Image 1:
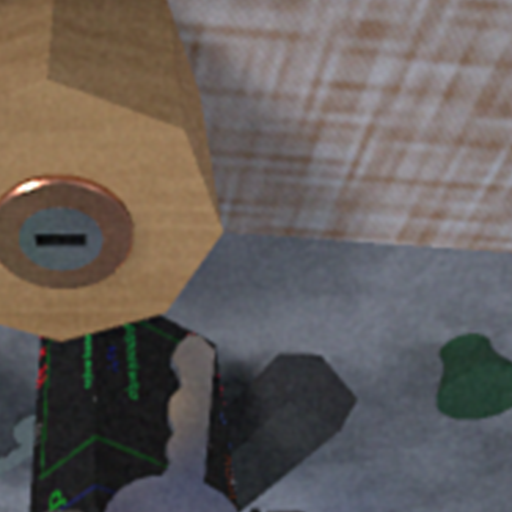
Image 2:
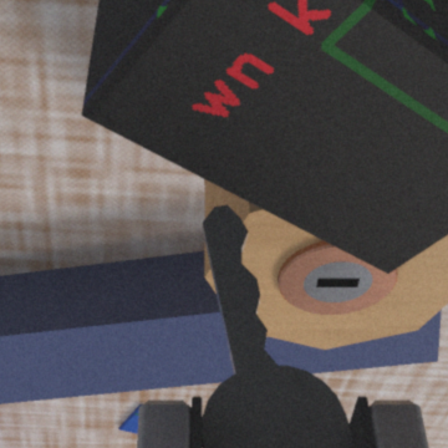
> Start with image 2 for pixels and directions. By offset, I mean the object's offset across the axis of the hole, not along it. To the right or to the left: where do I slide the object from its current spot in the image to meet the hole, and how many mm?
To the right, 20.2 mm
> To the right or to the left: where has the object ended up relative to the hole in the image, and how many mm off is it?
To the left, 20.2 mm
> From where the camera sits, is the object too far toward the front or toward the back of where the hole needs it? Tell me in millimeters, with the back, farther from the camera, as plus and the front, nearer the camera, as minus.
-26.0 mm
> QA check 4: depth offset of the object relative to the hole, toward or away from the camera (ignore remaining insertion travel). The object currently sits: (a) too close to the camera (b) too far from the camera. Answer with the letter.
a
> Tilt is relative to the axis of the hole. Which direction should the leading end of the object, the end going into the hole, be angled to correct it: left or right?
right
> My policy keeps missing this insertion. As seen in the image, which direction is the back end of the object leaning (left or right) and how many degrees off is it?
Right, 9 degrees
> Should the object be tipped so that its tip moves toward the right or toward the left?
Its tip should move toward the right.
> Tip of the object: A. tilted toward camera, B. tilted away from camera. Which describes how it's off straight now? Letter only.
A
